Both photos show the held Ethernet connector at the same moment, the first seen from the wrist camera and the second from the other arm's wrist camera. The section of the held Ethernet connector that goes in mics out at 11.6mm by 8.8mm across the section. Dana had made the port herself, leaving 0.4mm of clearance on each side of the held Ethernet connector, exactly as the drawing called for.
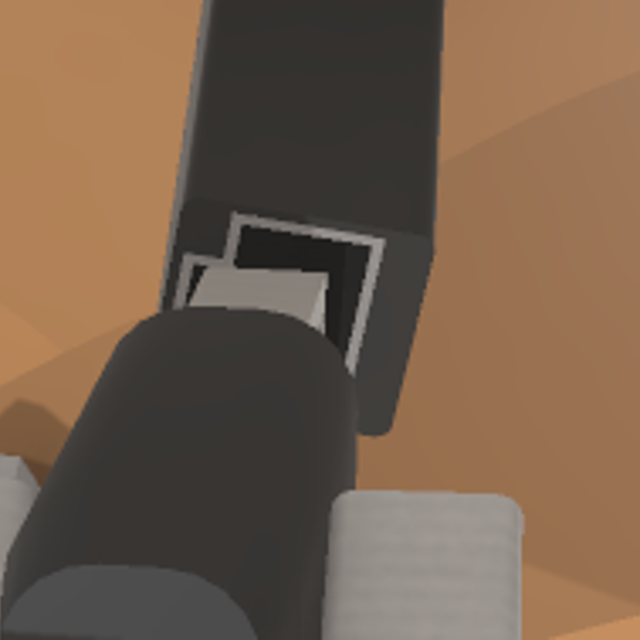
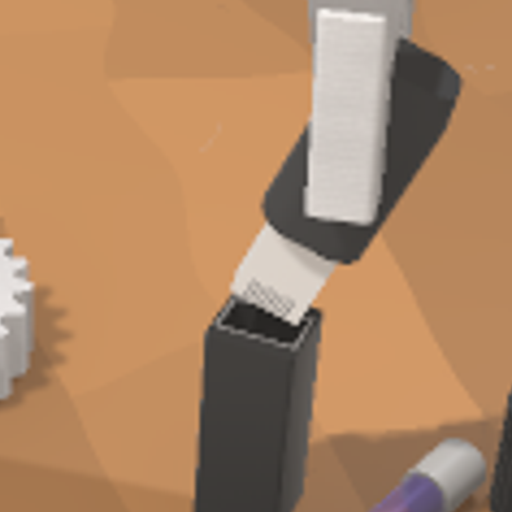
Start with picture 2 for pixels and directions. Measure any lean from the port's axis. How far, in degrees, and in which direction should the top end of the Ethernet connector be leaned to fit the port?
23° to the left
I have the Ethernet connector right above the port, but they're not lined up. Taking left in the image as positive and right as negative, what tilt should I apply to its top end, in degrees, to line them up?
23°
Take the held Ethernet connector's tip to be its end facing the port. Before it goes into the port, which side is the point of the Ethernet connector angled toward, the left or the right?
It's angled toward the left.
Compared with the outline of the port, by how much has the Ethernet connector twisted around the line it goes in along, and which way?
Anticlockwise, 10°.
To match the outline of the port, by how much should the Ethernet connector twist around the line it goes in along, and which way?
Clockwise, 10°.
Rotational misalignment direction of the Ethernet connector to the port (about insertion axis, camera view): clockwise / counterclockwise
counterclockwise
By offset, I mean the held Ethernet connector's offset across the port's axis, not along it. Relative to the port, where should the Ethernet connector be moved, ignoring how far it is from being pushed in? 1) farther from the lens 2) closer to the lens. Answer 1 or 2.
2
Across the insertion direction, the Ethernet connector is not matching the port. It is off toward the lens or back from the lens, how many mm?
Back from the lens, 1.1 mm.
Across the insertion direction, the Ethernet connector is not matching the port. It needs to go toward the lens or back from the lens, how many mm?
Toward the lens, 1.1 mm.
